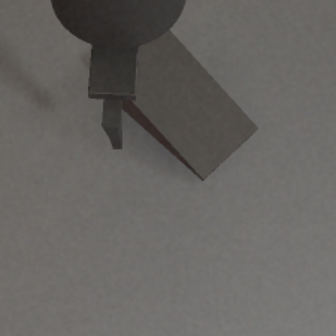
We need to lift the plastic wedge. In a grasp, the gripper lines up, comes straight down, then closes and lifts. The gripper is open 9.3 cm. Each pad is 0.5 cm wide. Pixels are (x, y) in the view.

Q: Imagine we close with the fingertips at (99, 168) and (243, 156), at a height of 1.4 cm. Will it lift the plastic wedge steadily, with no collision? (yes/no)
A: no
